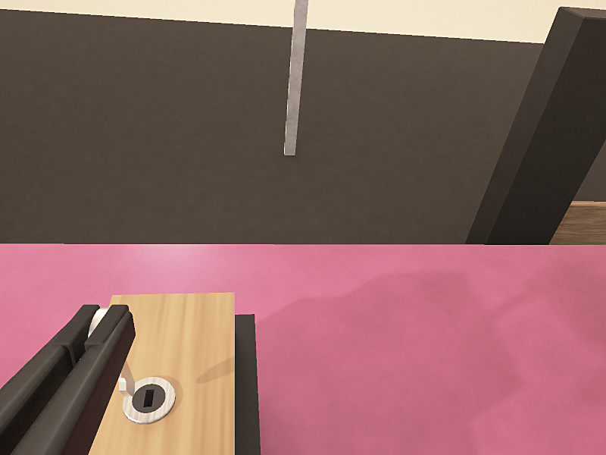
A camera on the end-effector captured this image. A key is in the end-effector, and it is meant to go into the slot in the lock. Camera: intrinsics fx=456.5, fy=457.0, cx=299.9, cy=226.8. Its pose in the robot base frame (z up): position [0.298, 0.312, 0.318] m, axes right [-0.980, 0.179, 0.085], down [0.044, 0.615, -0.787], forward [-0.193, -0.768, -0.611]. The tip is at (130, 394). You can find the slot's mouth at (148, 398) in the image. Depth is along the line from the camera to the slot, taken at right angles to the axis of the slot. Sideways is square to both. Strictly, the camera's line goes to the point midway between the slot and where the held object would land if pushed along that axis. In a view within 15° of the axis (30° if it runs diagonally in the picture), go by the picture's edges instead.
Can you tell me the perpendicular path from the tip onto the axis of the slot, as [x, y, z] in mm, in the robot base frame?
[-5.2, -4.6, 0.0]
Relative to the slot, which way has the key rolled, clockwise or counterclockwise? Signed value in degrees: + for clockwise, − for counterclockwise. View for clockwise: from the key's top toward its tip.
6
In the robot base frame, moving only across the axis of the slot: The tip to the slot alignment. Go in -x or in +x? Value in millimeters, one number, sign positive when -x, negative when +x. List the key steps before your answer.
Move right ≈ 6.3 mm, along [-0.96, -0.27, 0.00]
Move away from the camera ≈ 3.0 mm, along [0.27, -0.96, 0.00]
x: 6.3 × -0.96 + 3.0 × 0.27 = -5.2 mm
=> 5.2
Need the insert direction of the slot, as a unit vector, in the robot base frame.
[0.00, 0.00, -1.00]
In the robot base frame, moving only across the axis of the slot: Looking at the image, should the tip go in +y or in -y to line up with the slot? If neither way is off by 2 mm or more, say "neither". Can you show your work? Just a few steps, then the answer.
Move right ≈ 6.3 mm, along [-0.96, -0.27, 0.00]
Move away from the camera ≈ 3.0 mm, along [0.27, -0.96, 0.00]
y: 6.3 × -0.27 + 3.0 × -0.96 = -4.6 mm
=> -y
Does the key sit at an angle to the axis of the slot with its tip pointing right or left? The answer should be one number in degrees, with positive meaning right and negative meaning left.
5
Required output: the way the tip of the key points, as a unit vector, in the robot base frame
[-0.08, 0.01, -1.00]
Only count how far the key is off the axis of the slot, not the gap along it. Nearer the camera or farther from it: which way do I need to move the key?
Farther from it.
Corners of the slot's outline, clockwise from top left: (146, 389), (154, 389), (151, 406), (143, 407)
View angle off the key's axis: 37 degrees
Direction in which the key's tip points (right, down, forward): [0.00, 0.79, 0.62]
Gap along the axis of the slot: 11.0 mm
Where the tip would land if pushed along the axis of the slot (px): (134, 410)
